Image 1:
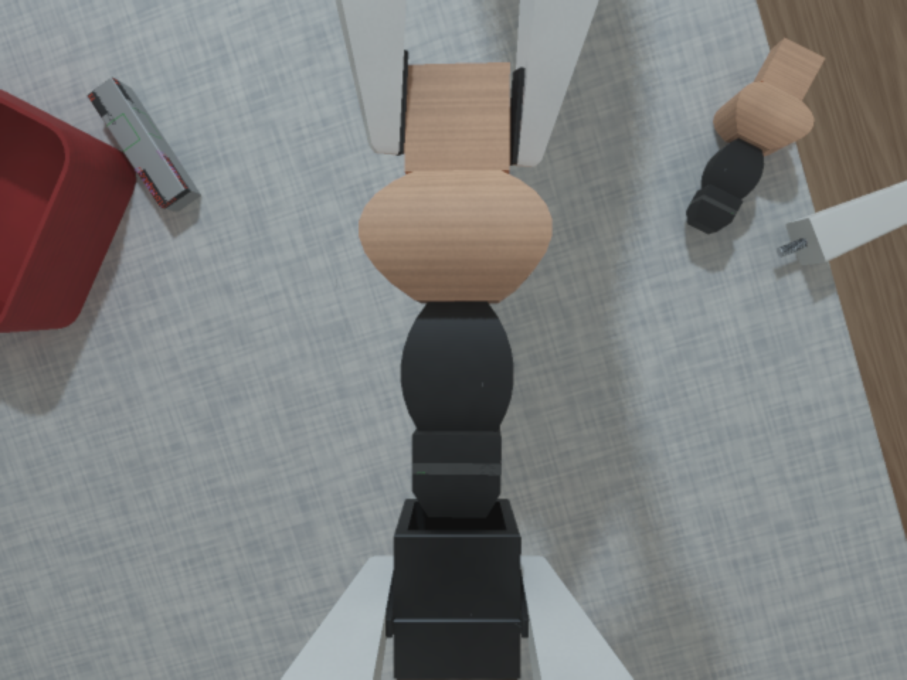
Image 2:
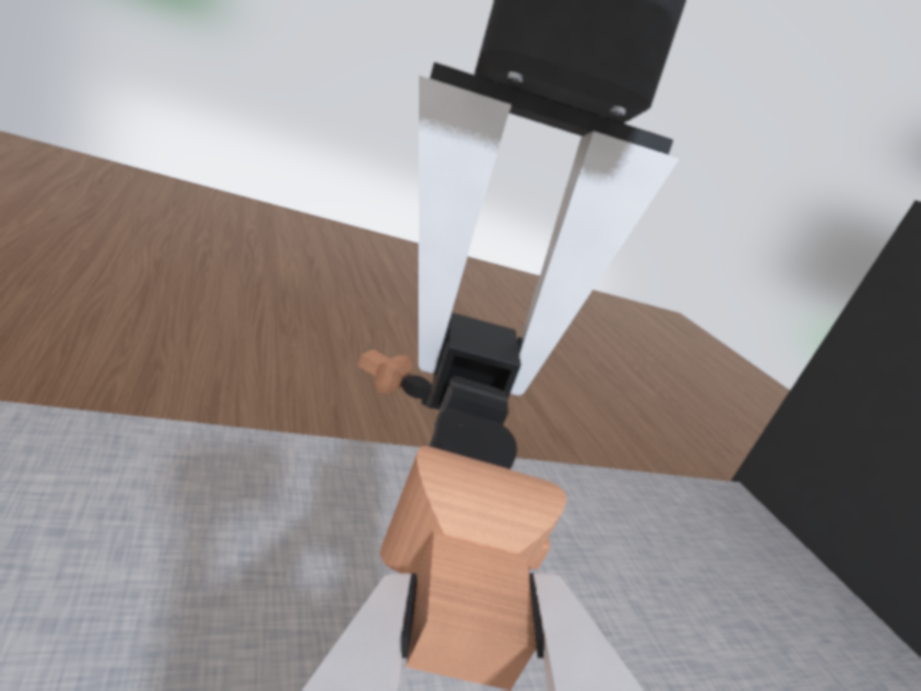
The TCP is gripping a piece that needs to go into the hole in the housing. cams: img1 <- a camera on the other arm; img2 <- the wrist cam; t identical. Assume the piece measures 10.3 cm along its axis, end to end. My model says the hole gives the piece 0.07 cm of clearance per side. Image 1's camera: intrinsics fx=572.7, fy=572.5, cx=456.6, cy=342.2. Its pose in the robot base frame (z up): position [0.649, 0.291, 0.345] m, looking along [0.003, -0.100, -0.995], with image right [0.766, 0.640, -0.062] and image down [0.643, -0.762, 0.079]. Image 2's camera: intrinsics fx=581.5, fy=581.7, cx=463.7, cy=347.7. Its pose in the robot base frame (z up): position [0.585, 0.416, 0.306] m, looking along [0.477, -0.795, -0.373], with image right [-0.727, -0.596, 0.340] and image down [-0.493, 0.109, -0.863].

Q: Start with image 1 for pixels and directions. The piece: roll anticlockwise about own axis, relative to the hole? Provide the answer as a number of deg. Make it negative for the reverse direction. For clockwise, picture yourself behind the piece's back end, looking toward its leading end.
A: -3

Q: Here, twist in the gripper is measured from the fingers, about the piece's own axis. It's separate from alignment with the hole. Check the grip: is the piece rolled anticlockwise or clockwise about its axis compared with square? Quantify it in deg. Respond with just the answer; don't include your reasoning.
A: 20 degrees clockwise

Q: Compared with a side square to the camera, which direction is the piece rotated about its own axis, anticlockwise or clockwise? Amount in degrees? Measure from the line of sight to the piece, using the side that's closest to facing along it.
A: 3 degrees clockwise

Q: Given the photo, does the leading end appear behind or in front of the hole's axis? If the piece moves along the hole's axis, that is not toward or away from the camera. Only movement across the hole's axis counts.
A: behind

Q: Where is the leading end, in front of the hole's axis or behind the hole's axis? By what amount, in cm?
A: 0.43 cm behind

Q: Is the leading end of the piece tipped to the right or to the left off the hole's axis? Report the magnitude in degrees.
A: 0 degrees

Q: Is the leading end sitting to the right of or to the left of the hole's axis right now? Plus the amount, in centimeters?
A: 0.03 cm right

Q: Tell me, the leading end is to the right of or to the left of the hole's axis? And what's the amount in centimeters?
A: 0.03 cm right
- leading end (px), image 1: [458, 508]
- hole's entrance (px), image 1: [457, 514]
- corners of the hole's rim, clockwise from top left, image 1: [414, 501], [499, 501], [507, 530], [407, 530]
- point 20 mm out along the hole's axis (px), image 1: [457, 429]
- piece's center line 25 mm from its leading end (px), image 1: [458, 404]
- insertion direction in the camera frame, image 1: [0.00, 1.00, 0.02]
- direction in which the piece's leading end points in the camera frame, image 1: [0.00, 1.00, 0.02]
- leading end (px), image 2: [470, 397]
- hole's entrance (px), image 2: [474, 387]
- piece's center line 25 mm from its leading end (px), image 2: [470, 437]
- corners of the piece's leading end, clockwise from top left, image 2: [459, 377], [493, 387], [481, 416], [447, 406]
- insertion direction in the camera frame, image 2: [0.01, -0.45, 0.89]
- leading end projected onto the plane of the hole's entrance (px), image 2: [470, 396]
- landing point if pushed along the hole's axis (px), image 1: [458, 509]

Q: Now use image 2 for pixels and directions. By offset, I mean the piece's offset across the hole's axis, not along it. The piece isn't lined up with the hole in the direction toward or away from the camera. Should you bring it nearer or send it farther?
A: Nearer

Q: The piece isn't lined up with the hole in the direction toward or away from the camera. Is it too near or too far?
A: Too far
